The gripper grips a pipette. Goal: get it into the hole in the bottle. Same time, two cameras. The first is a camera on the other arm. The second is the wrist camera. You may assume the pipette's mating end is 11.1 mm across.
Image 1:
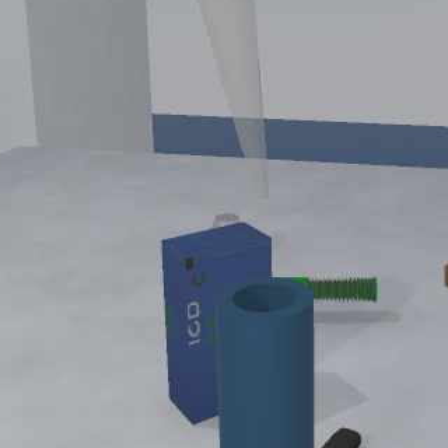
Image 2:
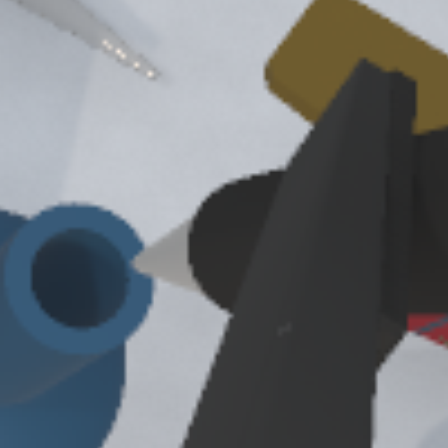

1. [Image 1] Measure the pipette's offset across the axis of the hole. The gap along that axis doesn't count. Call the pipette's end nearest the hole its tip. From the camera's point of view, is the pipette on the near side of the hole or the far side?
The near side.

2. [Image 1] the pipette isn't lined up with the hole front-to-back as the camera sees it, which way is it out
forward, toward the camera

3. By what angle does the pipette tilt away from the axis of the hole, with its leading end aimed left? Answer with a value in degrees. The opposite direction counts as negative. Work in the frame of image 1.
-9

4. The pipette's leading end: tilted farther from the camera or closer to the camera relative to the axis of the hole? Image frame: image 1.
farther

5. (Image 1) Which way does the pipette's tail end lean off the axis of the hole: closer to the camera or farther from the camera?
closer
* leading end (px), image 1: [262, 197]
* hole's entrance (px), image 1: [264, 297]
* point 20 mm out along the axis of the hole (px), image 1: [262, 197]
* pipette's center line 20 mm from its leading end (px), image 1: [243, 92]
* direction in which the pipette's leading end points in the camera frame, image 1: [0.14, 0.94, 0.31]
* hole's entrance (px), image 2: [79, 278]
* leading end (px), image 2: [142, 262]
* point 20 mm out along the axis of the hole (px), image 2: [122, 245]
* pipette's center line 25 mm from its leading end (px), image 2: [197, 255]
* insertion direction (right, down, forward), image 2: [-0.41, 0.21, 0.89]
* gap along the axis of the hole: 20.9 mm
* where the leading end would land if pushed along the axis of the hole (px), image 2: [96, 296]
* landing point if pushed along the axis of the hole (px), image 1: [264, 304]

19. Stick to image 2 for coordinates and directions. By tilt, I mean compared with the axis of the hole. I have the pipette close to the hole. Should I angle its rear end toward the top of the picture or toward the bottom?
Top
